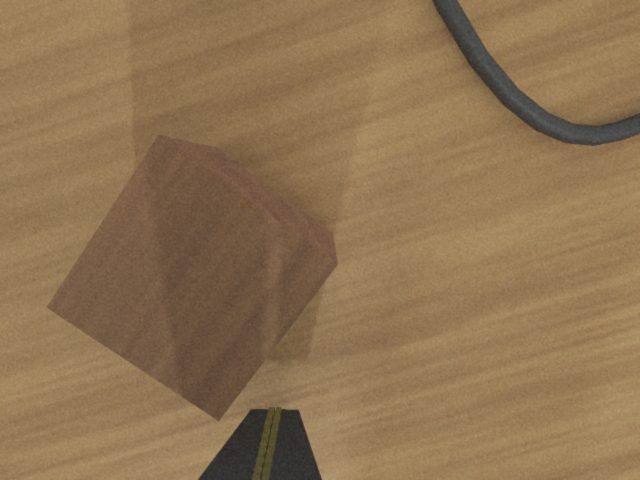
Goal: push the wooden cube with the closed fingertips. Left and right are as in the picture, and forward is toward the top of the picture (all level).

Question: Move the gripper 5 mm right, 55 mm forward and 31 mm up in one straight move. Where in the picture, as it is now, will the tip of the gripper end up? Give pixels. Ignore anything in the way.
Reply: (280, 251)

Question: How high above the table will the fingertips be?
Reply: 44 mm

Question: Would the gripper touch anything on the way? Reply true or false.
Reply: true
